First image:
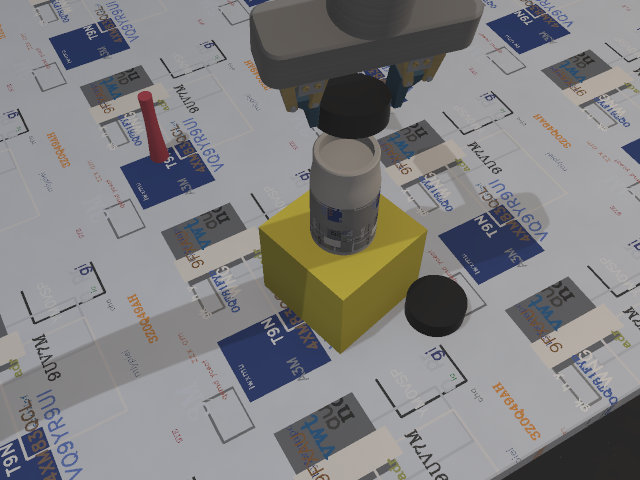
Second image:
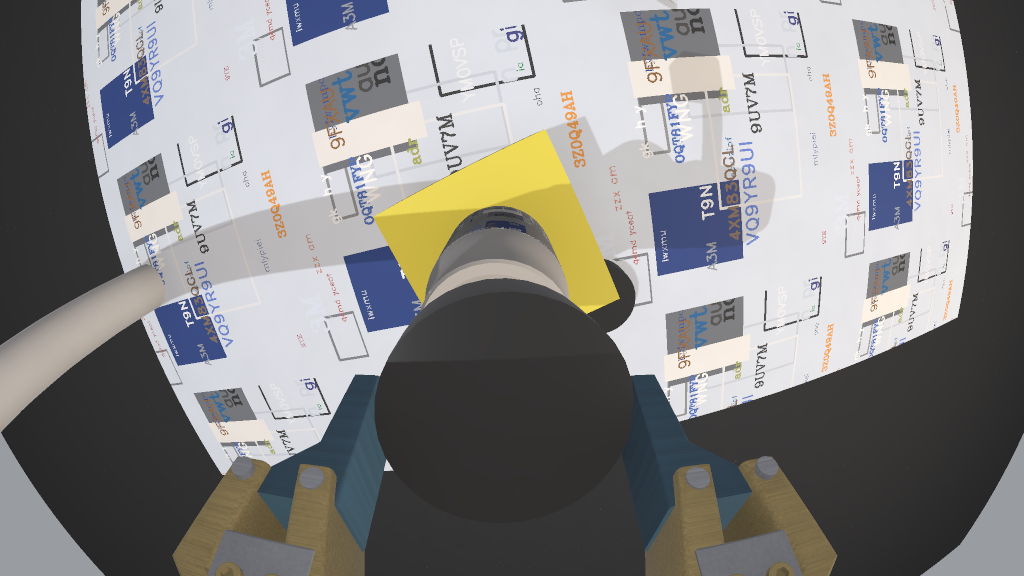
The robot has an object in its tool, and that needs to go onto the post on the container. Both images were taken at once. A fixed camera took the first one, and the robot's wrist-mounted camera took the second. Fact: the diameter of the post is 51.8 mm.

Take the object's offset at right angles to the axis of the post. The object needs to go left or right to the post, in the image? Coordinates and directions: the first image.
Left
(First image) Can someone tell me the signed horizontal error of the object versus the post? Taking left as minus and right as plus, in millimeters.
+1.5 mm
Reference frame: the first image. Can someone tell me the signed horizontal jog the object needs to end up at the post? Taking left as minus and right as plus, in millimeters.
-1.5 mm
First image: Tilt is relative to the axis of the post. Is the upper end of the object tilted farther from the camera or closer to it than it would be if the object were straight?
farther
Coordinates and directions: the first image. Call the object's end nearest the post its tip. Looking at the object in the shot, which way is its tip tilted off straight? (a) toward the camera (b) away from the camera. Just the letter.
a
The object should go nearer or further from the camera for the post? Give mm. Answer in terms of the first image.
Nearer, 2.0 mm.
